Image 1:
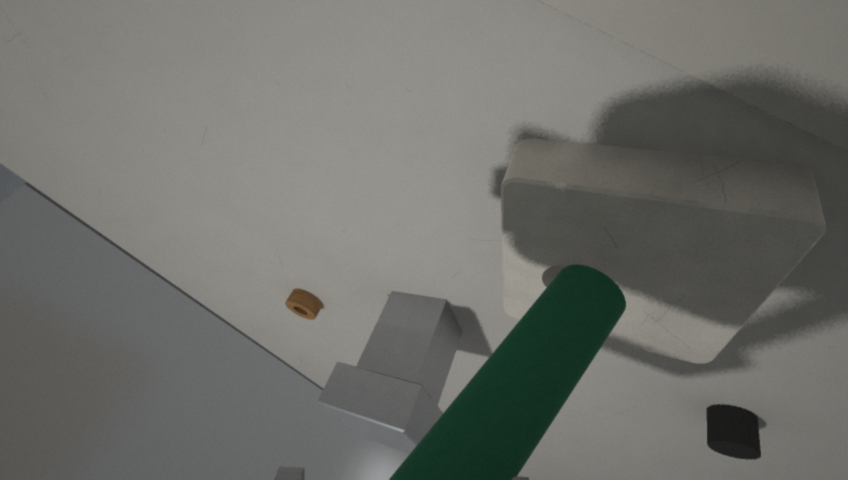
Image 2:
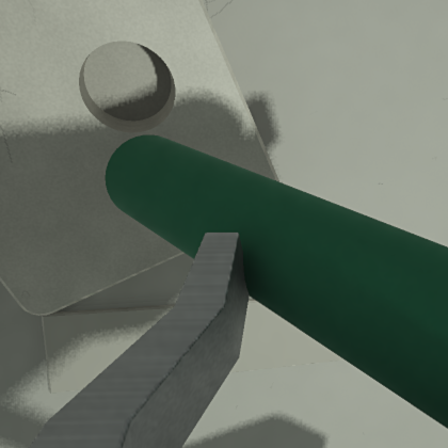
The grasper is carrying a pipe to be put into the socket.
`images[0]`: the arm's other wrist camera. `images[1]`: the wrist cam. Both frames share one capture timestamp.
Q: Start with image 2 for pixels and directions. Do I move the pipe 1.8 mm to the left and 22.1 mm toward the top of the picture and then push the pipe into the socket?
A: No. Swing the pipe's back end 21.1° to the left, pivoting on its tip. Then make that move, and guide it straight in.
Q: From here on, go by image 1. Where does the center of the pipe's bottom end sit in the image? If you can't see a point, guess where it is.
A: [590, 292]
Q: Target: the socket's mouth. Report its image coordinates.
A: [573, 283]
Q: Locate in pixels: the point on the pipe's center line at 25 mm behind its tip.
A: [552, 343]
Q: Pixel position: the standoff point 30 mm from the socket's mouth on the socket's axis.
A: [561, 350]
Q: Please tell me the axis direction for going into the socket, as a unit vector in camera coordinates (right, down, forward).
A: [0.36, -0.75, 0.55]
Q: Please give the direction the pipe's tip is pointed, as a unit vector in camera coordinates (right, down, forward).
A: [0.67, -0.56, 0.49]
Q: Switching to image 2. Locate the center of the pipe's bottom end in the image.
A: [149, 177]
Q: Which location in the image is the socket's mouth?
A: [128, 88]
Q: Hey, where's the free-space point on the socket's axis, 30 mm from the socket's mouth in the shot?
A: [128, 104]
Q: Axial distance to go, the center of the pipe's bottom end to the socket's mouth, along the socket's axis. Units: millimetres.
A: 16.6 mm
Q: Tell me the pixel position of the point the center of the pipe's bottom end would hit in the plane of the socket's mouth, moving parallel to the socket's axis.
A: [148, 163]
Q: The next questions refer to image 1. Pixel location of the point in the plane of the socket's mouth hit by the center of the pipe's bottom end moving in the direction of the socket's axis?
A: [596, 254]
